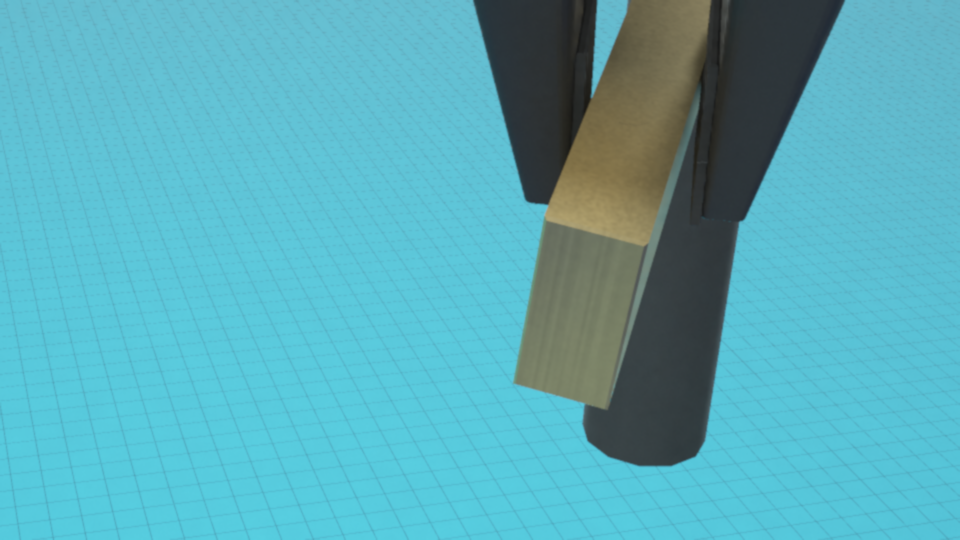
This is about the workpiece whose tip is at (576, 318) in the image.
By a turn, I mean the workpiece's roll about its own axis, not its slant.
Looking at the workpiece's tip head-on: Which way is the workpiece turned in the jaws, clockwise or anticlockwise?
clockwise
